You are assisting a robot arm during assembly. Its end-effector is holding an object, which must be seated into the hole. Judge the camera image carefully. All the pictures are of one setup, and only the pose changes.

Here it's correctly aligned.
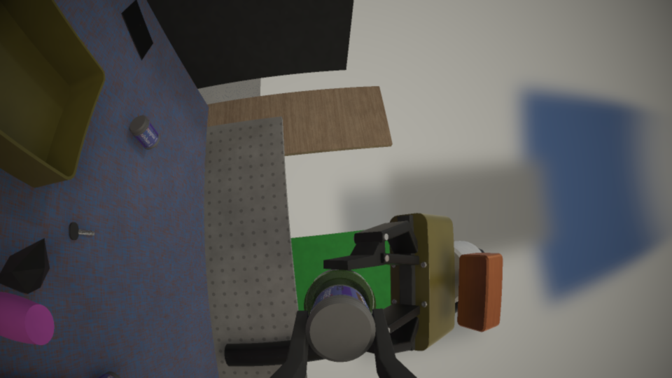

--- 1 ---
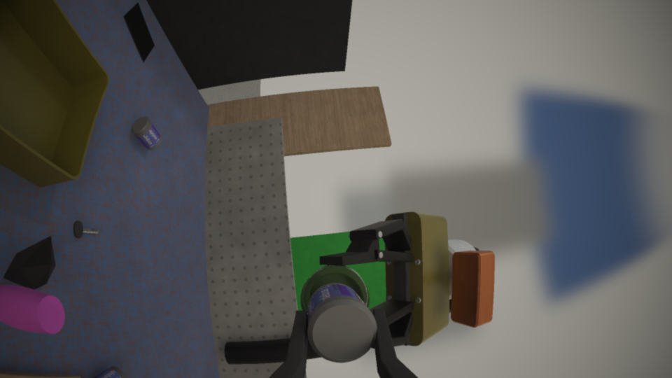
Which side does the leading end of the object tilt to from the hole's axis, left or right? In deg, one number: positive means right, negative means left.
-5
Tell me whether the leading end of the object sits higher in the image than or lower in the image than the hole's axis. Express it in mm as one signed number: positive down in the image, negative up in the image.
1
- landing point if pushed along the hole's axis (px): [334, 302]
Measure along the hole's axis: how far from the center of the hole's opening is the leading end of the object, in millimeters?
Unclear when looking along the axis: probably 9 to 28 mm. A look from the side would help.

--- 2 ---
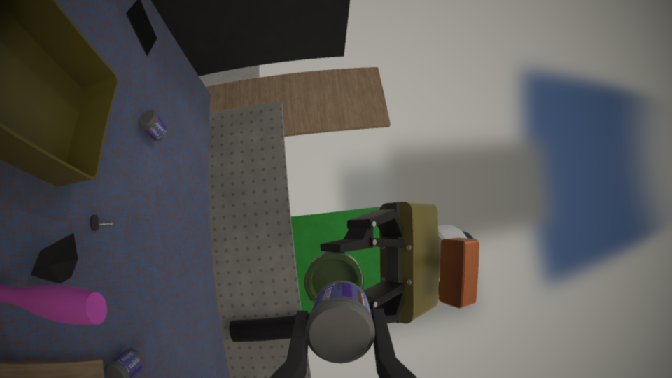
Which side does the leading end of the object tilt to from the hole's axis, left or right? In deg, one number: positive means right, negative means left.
2
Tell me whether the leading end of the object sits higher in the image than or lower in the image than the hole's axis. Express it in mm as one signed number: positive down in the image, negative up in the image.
3
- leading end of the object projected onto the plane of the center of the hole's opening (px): [340, 287]
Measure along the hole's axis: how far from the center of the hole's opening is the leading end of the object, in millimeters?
Unclear when looking along the axis: probably 37 to 59 mm. A look from the side would help.

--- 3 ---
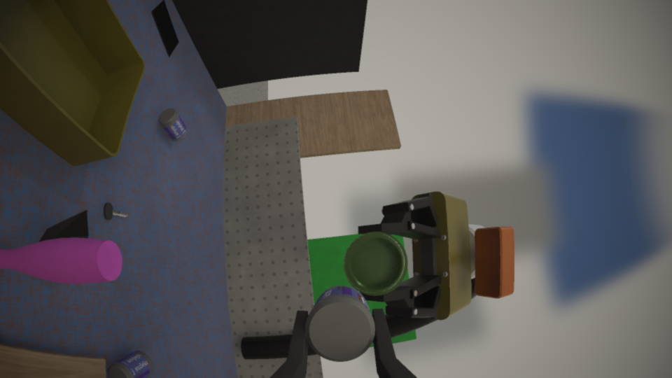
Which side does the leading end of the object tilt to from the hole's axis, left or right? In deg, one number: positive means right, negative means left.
0
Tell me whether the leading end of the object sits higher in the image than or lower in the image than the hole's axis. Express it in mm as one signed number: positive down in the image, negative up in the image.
25
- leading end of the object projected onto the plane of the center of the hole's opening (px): [342, 301]
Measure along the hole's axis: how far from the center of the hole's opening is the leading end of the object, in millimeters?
Unclear when looking along the axis: probably 21 to 41 mm. A look from the side would help.

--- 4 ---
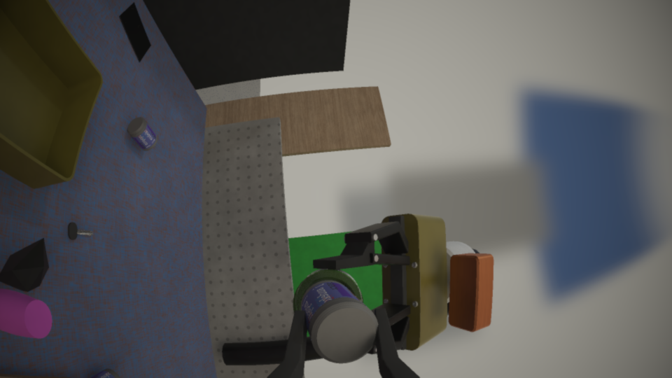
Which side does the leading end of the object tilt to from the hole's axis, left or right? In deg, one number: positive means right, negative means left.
-13
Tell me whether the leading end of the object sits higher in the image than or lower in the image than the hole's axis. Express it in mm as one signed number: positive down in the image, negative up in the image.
-3
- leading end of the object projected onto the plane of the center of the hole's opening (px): [327, 300]
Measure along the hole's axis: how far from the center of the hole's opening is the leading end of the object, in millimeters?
Unclear when looking along the axis: probably 5 to 24 mm. A look from the side would help.

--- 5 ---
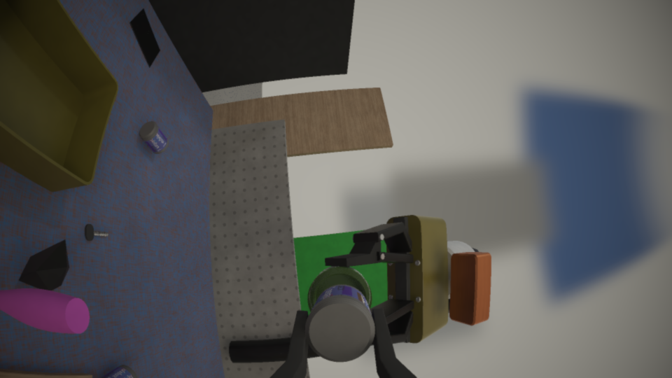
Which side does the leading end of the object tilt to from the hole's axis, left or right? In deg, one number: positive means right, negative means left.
1
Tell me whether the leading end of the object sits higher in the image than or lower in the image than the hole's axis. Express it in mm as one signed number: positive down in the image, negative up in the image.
0
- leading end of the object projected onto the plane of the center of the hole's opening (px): [341, 299]
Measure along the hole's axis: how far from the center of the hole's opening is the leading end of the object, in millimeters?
Unclear when looking along the axis: probably 21 to 42 mm. A look from the side would help.

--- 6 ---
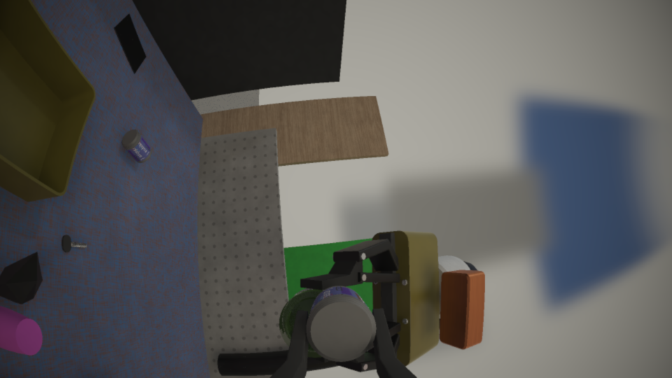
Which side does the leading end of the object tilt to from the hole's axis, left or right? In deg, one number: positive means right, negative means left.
-1
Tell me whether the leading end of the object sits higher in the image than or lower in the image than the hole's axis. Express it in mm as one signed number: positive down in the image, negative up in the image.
-11
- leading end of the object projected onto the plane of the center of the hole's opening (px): [338, 307]
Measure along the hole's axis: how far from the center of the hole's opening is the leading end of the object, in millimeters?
Unclear when looking along the axis: probably 4 to 22 mm. A look from the side would help.

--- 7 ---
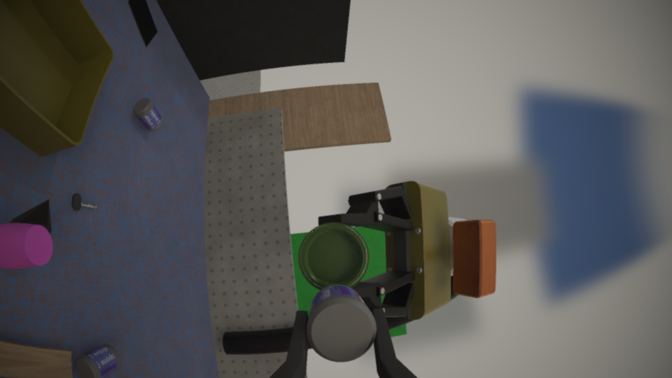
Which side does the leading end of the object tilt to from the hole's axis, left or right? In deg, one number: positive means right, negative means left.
-3
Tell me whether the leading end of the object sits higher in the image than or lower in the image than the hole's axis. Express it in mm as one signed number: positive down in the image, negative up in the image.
29
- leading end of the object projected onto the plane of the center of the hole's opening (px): [337, 305]
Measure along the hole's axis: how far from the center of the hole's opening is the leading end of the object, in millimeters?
Unclear when looking along the axis: probably 5 to 23 mm. A look from the side would help.
